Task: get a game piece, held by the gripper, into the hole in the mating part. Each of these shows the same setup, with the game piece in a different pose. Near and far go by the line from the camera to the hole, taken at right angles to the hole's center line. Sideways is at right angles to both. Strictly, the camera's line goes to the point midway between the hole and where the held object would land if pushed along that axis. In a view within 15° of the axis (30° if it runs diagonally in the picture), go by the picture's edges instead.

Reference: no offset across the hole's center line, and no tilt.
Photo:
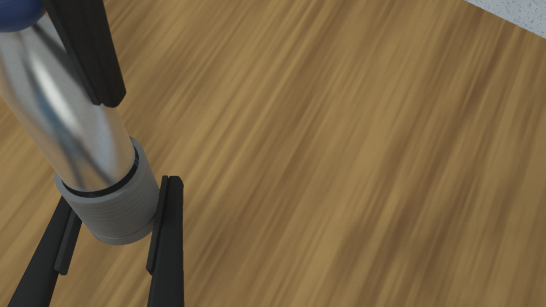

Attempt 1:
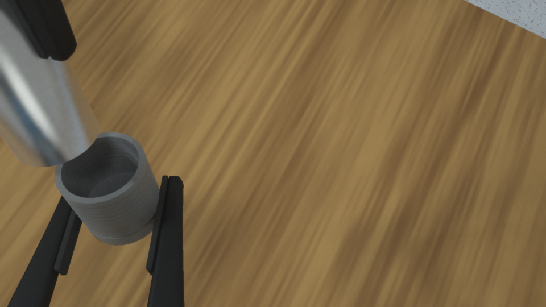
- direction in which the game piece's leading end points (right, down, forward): [0.04, 0.69, 0.72]

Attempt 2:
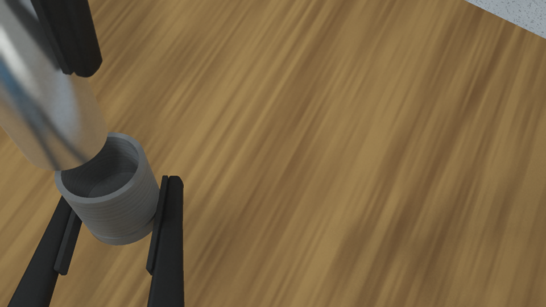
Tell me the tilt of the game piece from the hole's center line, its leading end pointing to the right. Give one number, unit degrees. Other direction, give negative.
-1
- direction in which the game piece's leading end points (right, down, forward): [-0.08, 0.54, 0.83]

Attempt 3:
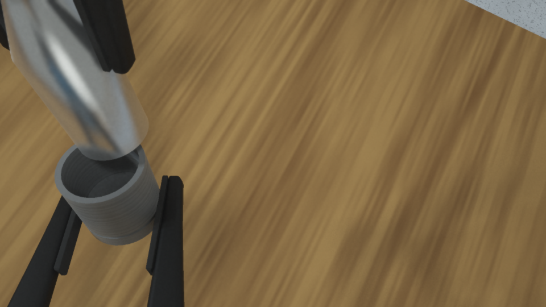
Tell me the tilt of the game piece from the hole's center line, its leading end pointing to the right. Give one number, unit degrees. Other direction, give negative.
4
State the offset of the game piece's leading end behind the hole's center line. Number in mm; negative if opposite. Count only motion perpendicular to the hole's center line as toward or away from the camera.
5
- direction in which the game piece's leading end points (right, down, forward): [0.08, 0.60, 0.80]

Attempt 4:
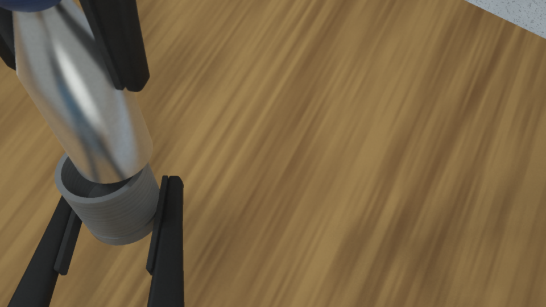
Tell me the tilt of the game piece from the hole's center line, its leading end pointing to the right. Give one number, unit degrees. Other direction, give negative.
0
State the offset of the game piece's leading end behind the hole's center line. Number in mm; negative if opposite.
-3
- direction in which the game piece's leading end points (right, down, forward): [0.01, 0.62, 0.78]

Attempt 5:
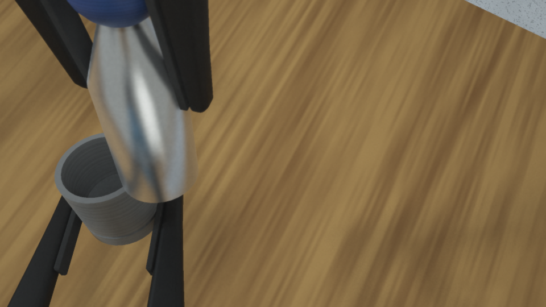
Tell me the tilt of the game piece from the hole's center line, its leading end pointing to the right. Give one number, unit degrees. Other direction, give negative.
-5
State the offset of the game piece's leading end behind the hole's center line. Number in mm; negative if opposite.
-12
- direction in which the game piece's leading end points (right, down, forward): [-0.04, 0.70, 0.72]

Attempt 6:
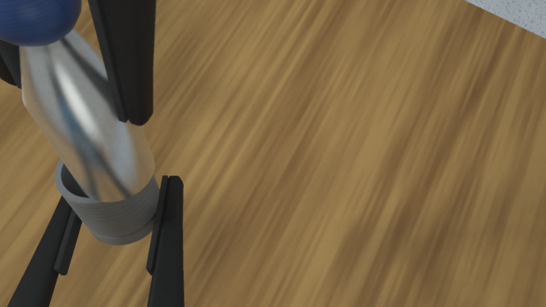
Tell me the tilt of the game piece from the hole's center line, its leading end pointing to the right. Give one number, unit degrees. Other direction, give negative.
0
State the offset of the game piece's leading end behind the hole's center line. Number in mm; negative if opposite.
-5
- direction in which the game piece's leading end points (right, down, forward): [0.01, 0.61, 0.79]

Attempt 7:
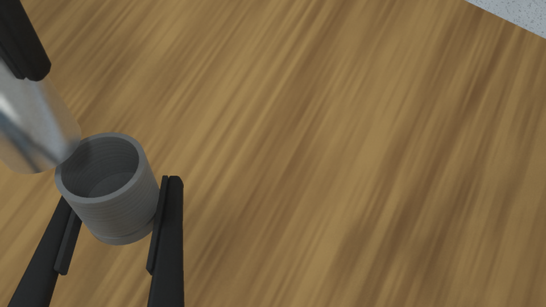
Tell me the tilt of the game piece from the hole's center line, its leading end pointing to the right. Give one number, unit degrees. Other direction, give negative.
2
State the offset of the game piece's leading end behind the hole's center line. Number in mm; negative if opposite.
8
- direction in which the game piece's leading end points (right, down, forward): [0.04, 0.61, 0.79]
